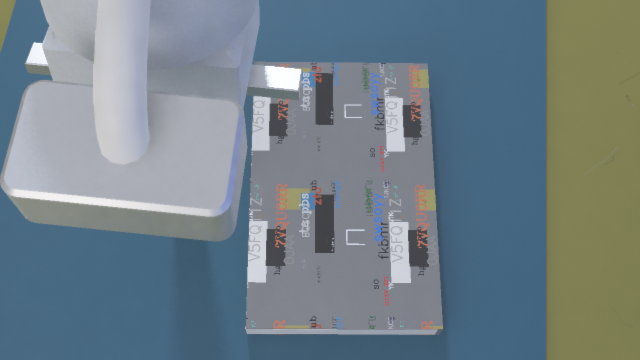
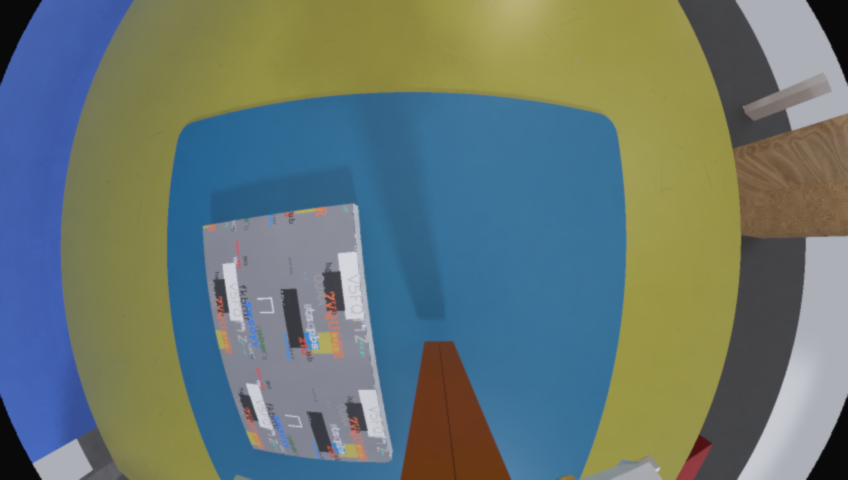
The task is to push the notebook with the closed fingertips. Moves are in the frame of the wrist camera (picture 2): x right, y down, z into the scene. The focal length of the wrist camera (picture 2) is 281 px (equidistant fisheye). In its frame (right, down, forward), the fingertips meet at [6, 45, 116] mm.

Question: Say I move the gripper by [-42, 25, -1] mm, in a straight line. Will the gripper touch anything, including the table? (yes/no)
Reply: yes

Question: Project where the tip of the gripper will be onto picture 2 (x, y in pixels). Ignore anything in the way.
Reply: [347, 390]

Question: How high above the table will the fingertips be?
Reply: 7 mm

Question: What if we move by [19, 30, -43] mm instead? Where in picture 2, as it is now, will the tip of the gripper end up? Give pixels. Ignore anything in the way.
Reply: [497, 459]

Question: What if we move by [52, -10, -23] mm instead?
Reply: [575, 332]

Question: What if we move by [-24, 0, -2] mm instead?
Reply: [382, 345]
